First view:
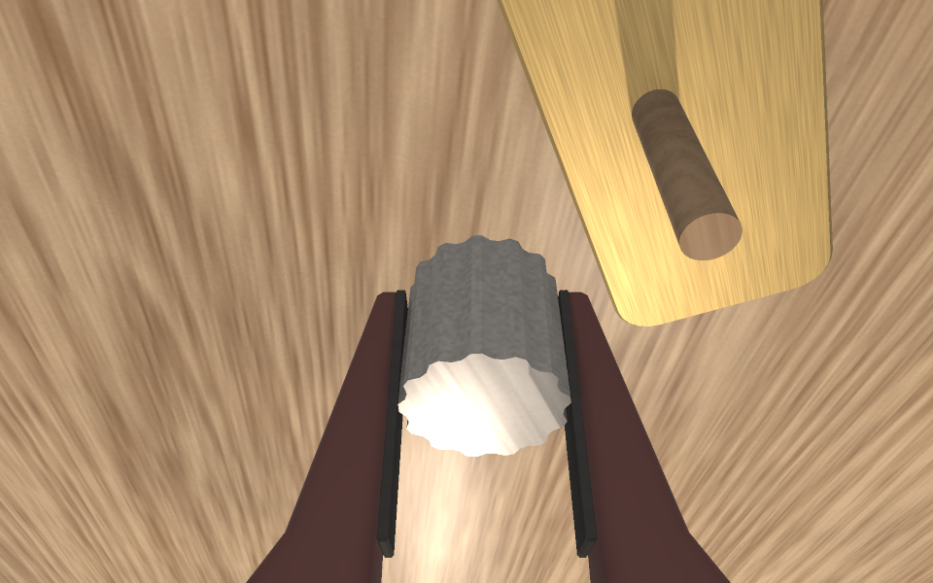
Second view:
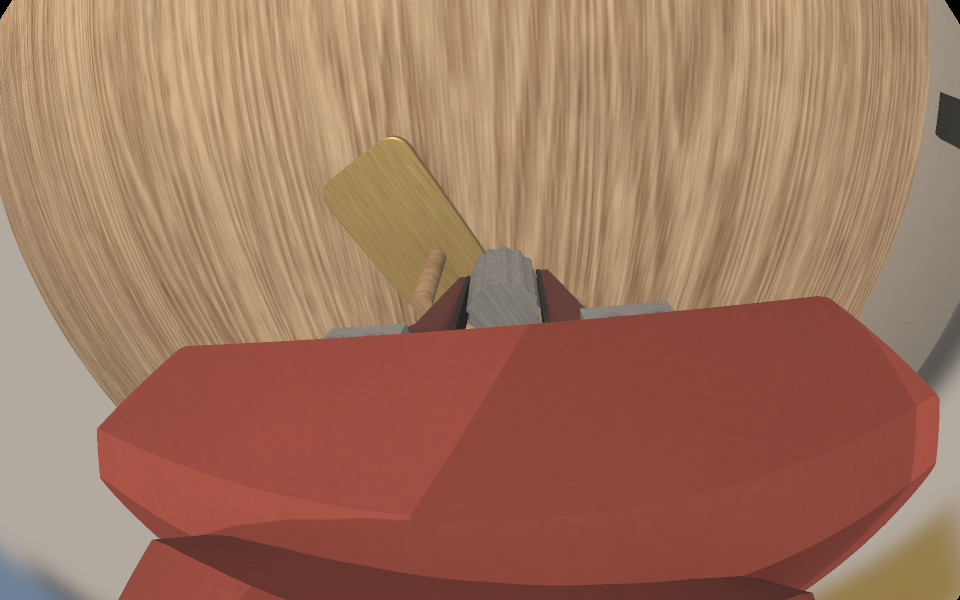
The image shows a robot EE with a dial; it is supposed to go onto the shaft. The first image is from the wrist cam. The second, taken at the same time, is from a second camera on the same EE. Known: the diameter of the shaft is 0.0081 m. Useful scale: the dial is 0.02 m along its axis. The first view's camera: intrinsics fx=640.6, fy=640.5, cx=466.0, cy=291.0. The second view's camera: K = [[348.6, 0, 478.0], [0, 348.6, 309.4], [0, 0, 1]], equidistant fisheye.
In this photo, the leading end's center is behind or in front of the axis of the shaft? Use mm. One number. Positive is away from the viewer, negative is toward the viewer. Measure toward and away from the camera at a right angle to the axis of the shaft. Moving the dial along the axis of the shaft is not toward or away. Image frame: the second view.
-18.6
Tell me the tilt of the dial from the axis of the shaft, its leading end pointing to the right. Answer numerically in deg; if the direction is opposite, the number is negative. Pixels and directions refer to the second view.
-1
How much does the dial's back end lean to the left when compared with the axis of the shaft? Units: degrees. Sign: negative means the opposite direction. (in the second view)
-1
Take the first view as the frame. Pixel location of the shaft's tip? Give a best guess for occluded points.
(710, 237)
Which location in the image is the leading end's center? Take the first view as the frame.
(483, 291)
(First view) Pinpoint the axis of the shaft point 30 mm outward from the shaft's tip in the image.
(794, 430)
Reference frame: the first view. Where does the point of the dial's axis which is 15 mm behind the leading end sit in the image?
(483, 375)
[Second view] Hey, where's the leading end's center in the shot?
(503, 274)
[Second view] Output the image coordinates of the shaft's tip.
(421, 304)
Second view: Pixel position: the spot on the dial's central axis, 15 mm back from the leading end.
(503, 302)
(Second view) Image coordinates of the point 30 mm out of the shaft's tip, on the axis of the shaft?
(401, 365)
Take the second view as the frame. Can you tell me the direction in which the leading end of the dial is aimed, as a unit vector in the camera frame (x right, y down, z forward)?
[0.05, -0.60, 0.80]
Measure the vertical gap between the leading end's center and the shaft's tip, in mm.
0.9 mm
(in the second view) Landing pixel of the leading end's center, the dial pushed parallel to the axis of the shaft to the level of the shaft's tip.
(503, 273)
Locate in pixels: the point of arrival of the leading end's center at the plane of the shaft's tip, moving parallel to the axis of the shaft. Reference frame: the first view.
(483, 287)
